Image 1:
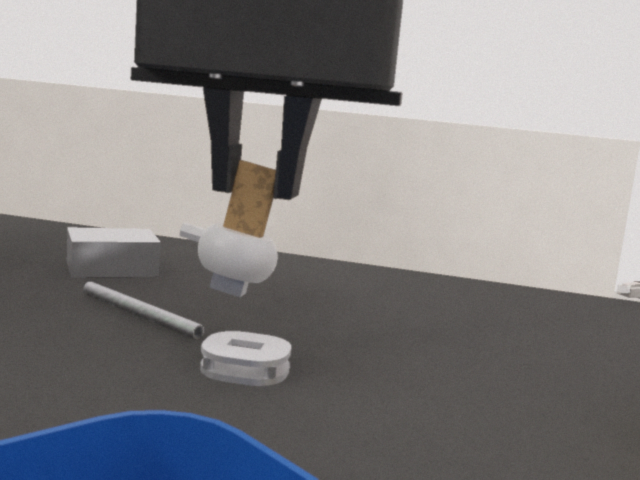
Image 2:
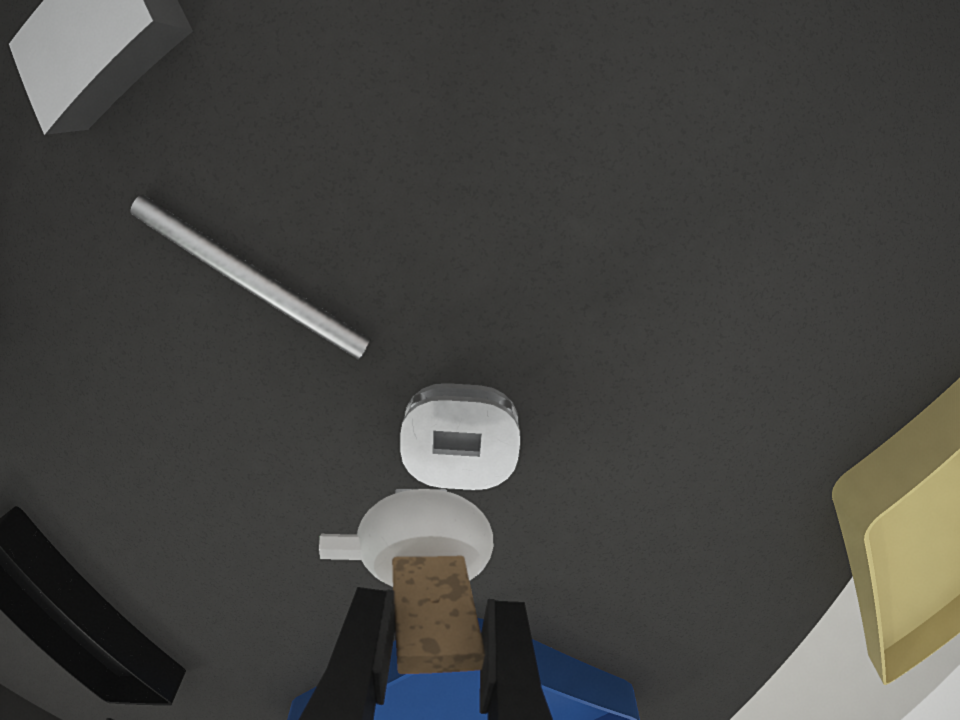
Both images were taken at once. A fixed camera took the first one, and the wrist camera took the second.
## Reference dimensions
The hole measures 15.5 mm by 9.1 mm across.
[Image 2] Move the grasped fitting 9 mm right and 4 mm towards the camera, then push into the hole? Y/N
No. Tilt the grasped fitting's rear end 9 deg left and 5 deg away from the camera, pivoting on its leading end. Twist it 2 deg counterclockwise, as seen from its rear end. Then make that move, and slide it straight in.
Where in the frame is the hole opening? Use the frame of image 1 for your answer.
[245, 344]
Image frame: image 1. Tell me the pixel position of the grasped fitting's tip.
[227, 291]
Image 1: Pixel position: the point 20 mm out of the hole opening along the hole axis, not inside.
[249, 301]
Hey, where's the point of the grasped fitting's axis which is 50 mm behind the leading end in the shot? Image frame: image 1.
[256, 180]
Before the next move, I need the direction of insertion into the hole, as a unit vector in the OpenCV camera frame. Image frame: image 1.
[-0.09, 0.98, 0.20]
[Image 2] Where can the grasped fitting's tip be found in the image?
[420, 500]
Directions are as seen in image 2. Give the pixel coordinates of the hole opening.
[456, 443]
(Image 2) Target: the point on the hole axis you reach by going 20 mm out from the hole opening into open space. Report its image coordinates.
[453, 482]
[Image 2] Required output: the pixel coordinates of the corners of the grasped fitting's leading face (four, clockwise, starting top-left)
[396, 489], [445, 489], [443, 510], [396, 510]
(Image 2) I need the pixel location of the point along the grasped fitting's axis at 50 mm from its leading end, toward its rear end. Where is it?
[437, 639]
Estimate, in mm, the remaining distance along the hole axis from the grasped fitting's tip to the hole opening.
24 mm
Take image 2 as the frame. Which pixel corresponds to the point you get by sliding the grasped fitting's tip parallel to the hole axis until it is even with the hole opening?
[428, 451]
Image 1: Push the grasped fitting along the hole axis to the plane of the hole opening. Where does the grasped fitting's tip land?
[223, 343]
